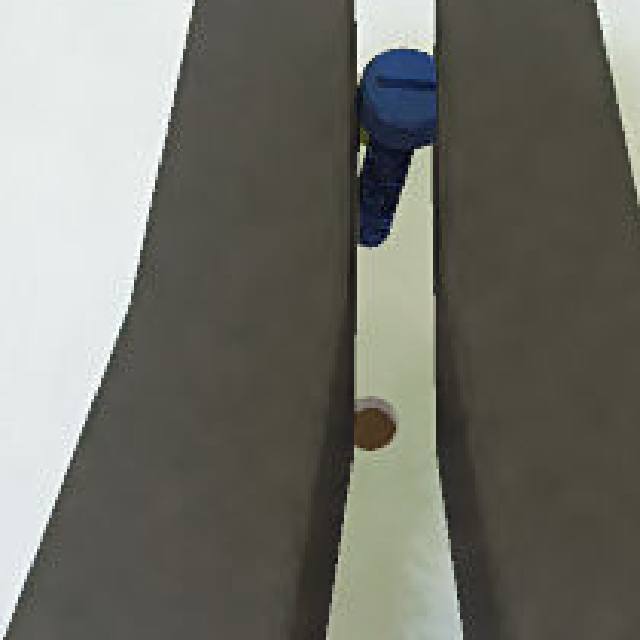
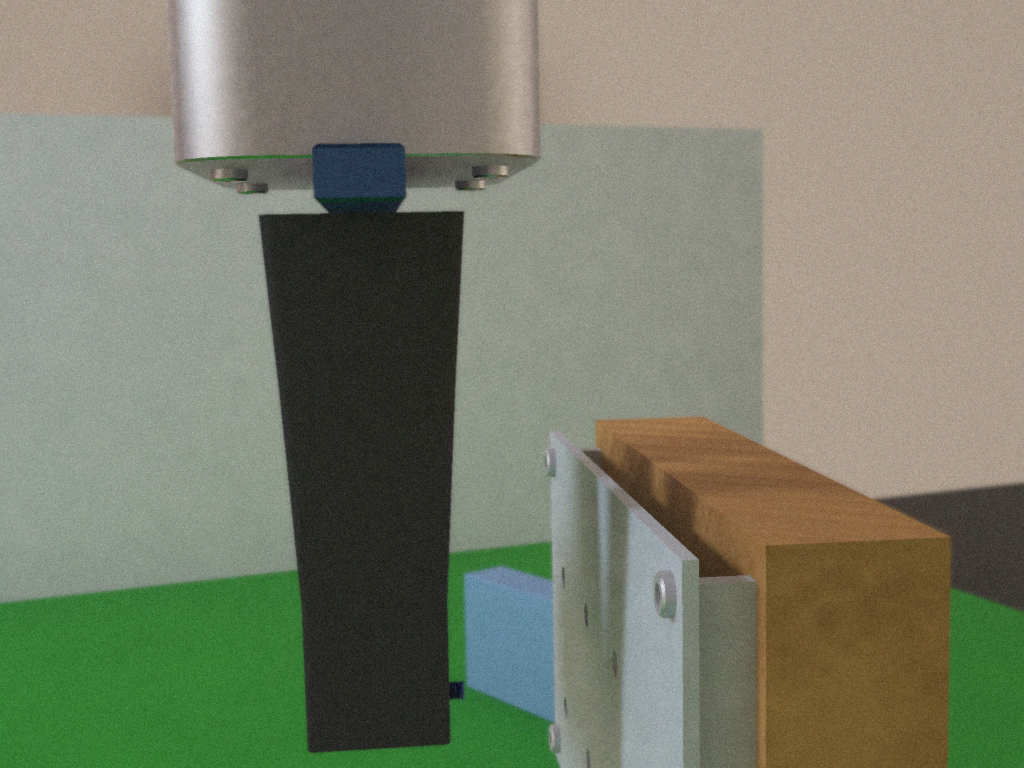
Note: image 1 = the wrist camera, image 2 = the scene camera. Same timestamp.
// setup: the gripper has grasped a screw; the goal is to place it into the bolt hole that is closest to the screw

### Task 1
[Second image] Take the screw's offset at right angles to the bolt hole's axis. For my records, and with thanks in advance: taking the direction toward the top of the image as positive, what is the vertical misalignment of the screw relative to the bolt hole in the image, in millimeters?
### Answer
-2.8 mm
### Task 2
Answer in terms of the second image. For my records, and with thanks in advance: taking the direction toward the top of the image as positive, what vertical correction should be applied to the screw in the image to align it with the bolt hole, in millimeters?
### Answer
+2.8 mm
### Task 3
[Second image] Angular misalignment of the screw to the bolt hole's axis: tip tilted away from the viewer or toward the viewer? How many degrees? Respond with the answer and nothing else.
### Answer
Toward, 9 deg
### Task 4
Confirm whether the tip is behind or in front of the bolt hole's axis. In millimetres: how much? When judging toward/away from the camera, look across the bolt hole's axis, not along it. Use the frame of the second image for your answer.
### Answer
Behind, 1.0 mm
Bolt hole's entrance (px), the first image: [369, 423]
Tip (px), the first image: [367, 228]
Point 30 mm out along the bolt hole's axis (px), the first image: [364, 216]
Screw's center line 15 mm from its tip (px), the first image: [405, 96]
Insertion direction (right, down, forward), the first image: [0.00, 0.65, 0.76]
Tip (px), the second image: [463, 690]
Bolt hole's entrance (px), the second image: [614, 662]
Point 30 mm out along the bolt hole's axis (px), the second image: [418, 673]
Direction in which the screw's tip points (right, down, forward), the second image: [1.00, -0.03, -0.06]
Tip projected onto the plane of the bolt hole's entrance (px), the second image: [614, 681]
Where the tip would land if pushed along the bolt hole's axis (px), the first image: [371, 384]
